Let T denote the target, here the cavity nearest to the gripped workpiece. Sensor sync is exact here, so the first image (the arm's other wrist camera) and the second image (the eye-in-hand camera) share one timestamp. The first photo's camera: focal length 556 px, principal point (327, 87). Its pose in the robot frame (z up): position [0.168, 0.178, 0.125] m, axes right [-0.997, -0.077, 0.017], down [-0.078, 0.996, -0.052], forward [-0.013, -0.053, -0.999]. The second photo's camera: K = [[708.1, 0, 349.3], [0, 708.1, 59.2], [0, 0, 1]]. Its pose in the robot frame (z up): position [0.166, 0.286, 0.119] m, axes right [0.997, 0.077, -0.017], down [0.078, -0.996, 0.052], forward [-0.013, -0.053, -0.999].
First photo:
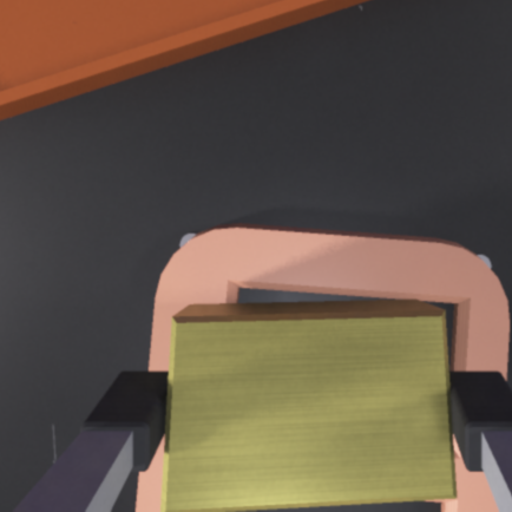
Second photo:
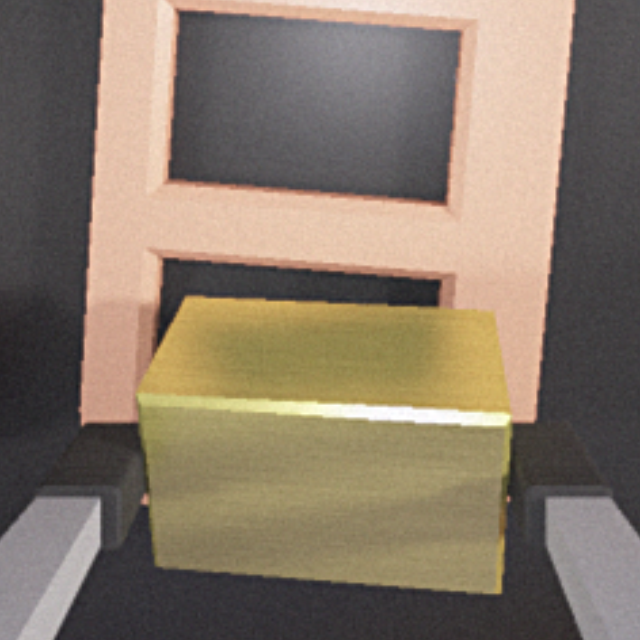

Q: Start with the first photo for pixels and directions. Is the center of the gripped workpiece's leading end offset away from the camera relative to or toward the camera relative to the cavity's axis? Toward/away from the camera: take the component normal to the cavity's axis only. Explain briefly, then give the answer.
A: The first photo: leading end at (305, 376), cavity at (343, 368)
The second photo: leading end at (339, 378), cavity at (291, 359)
Let g be the gap along the axis, d the offset away from the first photo's camera, and s the offset to the right in the first photo
s ≈ -7.9 mm
In the first photo it looks 0.6 mm out along the axis: 0.41 g + 0.91 d + 0.07 s = 0.6
In the second photo it looks 1.3 mm out along the axis: 0.44 g - 0.87 d + 0.21 s = 1.3
Solving: g = 4.9 mm, d = -0.9 mm
Answer: Toward
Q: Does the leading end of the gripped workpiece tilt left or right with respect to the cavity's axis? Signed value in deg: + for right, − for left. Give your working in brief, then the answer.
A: Leading end at (305, 376)
20 mm back along its center line: (311, 403)
If it were straight, that would be at (302, 433)
The difference has a component of 9.7 px right
At about 6.04 px/mm, that's 9.7 / 6.04 = 1.6 mm
Its tail end leans asin(1.6 / 20) = 5° that way, so its leading end points left
Answer: -5
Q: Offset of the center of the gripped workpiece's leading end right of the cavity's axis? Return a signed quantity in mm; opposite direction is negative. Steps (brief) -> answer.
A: Leading end at (305, 376), cavity at (343, 368)
Gap along the axis ≈ 4.8 mm
Pushed straight in, it lands at (305, 365)
Its miss has a component of 37.8 px left
Scale that way ≈ 4.78 px/mm
Offset = 37.8 / 4.78 = 7.9 mm
Answer: -7.9
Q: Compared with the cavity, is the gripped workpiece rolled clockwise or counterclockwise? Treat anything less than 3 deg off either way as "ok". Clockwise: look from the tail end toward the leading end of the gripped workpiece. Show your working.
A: Across its leading end, its midline runs from (191, 380) to (414, 372)
Matched to the cavity, that would run from (192, 370) to (414, 381)
So it's rolled about 4° counterclockwise
Answer: Counterclockwise
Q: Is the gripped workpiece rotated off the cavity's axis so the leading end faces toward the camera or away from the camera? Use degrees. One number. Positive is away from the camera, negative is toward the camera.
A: 13
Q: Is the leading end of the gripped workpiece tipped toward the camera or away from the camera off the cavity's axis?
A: Away
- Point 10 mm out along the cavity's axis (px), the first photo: (346, 392)
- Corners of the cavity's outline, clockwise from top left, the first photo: (236, 290), (460, 306), (451, 448), (224, 432)
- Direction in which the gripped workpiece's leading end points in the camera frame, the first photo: [-0.09, 0.27, 0.96]
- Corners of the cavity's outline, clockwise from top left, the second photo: (154, 260), (443, 284), (428, 456), (143, 432)
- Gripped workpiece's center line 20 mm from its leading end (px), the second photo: (323, 485)
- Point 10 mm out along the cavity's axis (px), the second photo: (285, 390)
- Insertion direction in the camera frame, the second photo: [0.02, -0.05, 1.00]
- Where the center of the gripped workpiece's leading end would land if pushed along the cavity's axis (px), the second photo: (340, 363)
